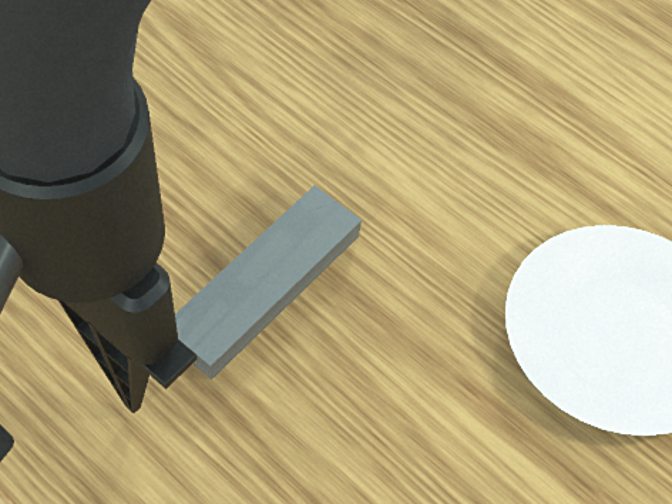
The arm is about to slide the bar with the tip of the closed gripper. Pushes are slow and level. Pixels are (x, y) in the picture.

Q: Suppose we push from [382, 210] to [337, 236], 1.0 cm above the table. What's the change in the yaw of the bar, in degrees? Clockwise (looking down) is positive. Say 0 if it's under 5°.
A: 0
